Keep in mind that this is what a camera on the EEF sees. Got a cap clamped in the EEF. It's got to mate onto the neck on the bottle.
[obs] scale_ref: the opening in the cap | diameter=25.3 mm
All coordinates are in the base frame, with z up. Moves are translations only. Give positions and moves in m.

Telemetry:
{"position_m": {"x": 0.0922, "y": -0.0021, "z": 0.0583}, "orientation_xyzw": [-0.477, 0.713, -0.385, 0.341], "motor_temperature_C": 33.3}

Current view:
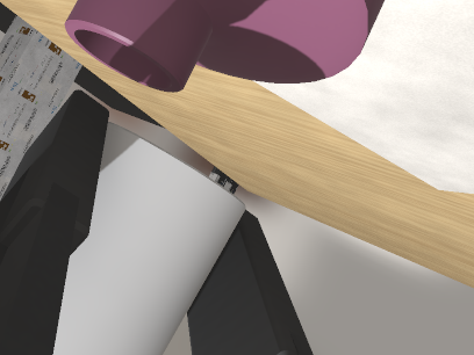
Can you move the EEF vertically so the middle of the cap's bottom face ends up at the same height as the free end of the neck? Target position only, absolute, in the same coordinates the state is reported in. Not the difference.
{"x": 0.0922, "y": -0.0021, "z": 0.0460}
